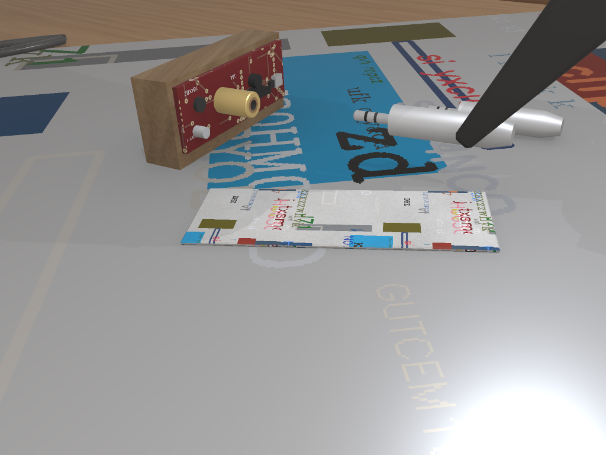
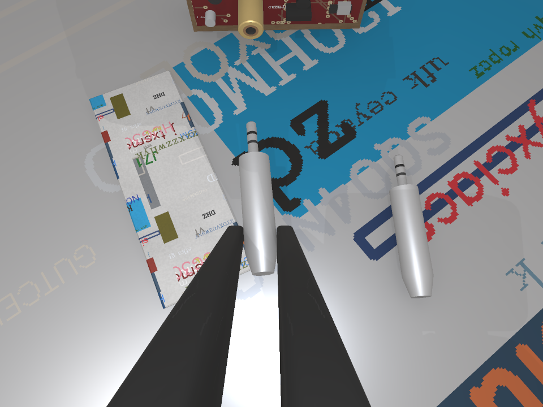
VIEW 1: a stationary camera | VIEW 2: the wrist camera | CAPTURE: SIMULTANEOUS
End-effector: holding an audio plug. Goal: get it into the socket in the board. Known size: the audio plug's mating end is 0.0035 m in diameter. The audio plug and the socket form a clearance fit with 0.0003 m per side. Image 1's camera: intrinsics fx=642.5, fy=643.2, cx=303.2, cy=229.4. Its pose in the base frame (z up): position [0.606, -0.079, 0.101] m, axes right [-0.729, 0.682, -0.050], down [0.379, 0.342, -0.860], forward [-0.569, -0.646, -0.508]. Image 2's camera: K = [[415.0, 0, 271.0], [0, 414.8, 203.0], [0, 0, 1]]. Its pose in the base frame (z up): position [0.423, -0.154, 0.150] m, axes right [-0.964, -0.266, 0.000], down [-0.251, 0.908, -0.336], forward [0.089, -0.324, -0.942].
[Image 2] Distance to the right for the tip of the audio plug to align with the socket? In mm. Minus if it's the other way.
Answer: 0.2
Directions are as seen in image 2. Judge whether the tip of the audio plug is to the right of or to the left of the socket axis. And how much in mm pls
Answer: Left, 0.2 mm
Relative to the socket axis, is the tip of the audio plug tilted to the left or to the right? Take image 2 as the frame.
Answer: Left
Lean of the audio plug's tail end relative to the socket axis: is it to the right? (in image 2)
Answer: Yes
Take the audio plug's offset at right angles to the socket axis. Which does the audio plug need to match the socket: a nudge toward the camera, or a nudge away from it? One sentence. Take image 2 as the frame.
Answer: It needs a nudge away from the camera.
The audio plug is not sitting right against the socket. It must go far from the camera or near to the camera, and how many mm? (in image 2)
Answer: Far from the camera, by 2.3 mm.
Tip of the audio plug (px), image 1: [354, 114]
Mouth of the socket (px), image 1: [253, 105]
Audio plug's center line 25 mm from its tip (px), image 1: [424, 123]
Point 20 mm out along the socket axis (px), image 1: [298, 112]
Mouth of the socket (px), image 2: [250, 30]
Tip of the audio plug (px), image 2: [251, 123]
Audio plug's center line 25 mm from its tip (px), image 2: [256, 188]
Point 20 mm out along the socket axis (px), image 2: [251, 73]
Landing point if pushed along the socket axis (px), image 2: [250, 26]
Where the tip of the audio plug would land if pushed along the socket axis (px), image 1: [252, 99]
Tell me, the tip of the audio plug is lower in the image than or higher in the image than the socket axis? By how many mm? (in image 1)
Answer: Higher, 2.0 mm
